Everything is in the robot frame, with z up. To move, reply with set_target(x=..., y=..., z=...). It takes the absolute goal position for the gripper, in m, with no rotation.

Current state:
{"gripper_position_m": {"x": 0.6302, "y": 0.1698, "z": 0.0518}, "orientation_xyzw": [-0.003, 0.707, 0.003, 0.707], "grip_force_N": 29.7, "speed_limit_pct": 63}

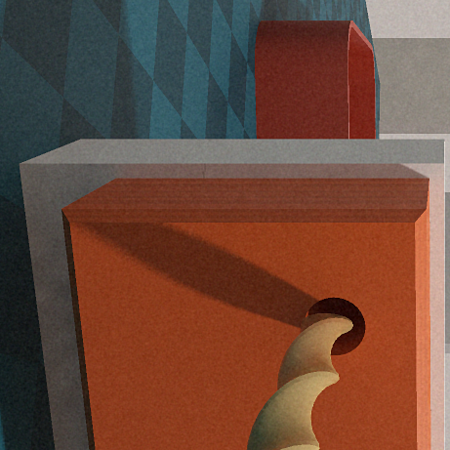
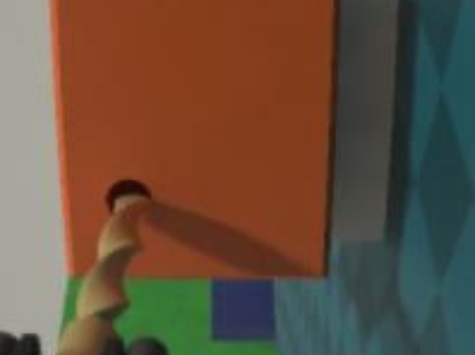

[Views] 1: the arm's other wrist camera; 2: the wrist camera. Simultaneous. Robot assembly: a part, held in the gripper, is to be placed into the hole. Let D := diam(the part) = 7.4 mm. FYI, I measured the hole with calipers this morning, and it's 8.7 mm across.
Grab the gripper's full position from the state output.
{"x": 0.6302, "y": 0.1698, "z": 0.0518}

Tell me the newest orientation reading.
[-0.003, 0.707, 0.003, 0.707]
